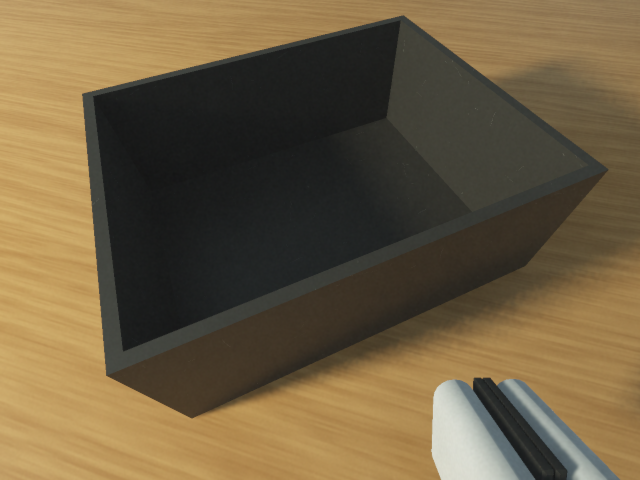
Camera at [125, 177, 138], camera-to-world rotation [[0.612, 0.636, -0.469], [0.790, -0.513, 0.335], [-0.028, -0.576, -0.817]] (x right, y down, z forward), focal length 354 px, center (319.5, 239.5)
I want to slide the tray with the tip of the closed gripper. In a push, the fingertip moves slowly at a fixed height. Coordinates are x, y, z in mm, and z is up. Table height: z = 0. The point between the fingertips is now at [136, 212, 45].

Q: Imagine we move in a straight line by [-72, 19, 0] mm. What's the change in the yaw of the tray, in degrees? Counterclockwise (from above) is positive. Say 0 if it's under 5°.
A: 0

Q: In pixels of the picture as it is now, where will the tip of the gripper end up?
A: [344, 202]
